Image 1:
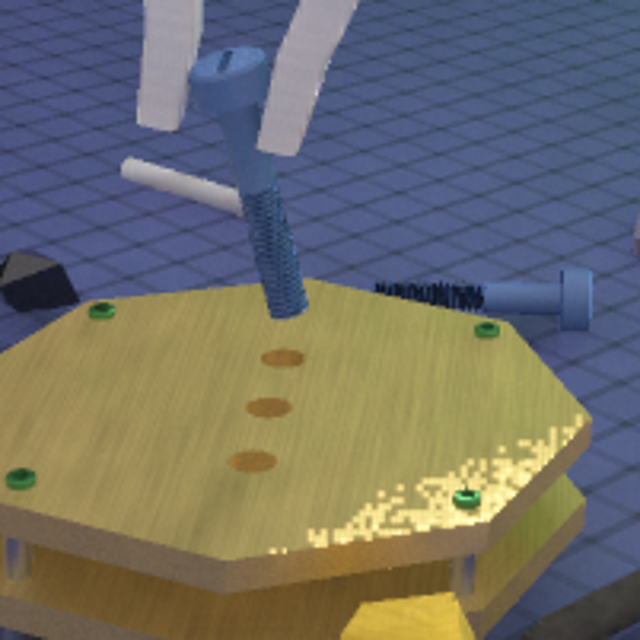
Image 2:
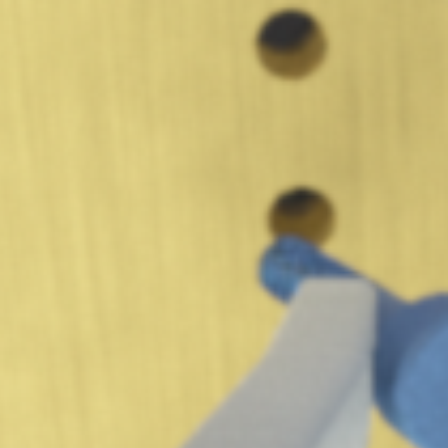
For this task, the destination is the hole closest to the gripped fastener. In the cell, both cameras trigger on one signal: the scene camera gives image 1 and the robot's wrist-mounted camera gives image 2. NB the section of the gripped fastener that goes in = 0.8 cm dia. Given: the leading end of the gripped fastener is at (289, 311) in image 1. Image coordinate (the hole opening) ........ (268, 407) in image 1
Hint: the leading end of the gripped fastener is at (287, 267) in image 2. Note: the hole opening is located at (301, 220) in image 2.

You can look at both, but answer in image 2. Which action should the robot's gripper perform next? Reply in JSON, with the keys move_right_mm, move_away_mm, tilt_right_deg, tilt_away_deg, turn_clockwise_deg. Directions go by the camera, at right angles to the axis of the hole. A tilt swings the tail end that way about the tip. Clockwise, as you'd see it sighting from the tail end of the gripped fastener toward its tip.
{"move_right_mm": 3.0, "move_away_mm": 0.6, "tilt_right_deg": -16, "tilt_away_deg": 1, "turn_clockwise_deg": 0}
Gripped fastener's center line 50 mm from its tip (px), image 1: (229, 79)
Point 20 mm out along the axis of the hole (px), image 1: (273, 313)
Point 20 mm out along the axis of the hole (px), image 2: (312, 265)
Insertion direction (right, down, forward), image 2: [-0.15, -0.35, 0.93]
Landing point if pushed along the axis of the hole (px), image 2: (278, 221)
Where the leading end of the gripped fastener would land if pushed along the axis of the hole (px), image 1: (284, 408)
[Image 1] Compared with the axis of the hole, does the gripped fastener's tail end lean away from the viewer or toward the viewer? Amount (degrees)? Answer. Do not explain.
Toward, 2°
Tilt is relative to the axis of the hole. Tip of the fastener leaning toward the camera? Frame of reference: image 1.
No
